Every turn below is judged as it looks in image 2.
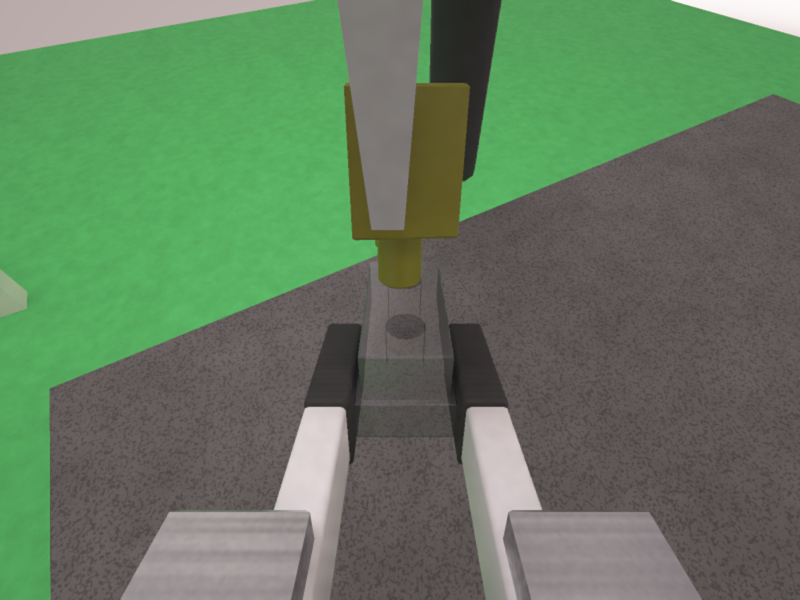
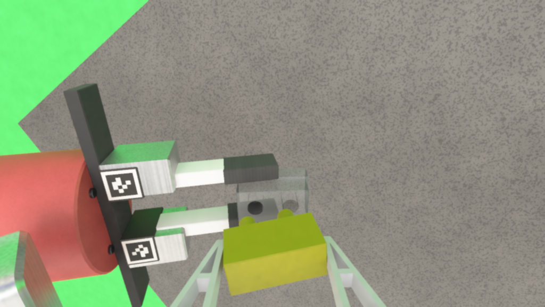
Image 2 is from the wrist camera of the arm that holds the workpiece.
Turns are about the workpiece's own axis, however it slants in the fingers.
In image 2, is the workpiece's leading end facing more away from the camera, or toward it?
away

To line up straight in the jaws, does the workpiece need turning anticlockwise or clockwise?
clockwise
